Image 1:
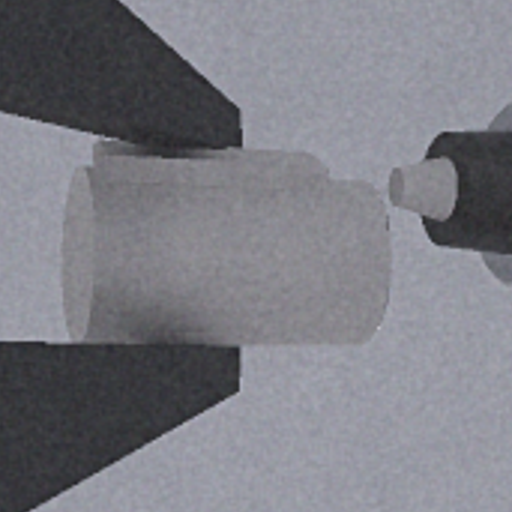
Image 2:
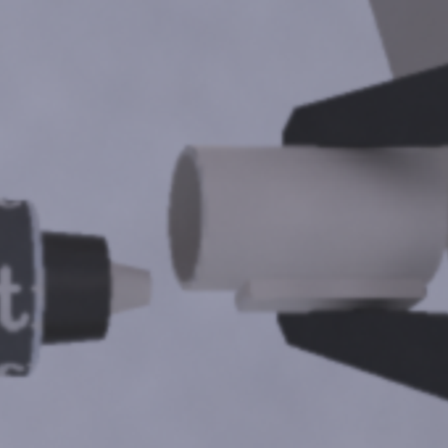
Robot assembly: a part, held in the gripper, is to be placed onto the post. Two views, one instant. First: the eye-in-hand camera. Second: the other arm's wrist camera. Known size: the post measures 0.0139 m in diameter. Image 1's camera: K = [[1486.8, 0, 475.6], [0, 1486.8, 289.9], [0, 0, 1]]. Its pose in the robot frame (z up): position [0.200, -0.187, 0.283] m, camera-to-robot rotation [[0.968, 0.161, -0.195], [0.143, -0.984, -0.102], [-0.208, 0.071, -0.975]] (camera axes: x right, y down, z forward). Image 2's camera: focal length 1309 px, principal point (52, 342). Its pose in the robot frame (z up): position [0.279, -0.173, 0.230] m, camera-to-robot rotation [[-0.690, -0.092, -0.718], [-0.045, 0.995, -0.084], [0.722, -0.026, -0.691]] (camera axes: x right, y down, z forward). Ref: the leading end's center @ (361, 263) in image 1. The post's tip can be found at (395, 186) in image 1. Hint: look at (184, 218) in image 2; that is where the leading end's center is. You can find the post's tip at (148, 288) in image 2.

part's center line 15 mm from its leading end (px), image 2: (305, 219)
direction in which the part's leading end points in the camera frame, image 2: [-0.99, 0.01, -0.16]
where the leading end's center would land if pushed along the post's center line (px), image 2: (150, 218)
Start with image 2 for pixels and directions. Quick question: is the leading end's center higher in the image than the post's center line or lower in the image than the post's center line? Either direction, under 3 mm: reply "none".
higher
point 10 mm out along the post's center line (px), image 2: (229, 287)
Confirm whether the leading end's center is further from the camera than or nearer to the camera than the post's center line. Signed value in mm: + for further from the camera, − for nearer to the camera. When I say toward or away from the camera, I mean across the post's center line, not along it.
-1
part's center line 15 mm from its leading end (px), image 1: (222, 259)
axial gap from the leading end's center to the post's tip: 4 mm
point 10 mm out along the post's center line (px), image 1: (307, 181)
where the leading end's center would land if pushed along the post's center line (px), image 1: (398, 264)
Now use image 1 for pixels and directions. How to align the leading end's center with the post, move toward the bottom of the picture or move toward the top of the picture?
up
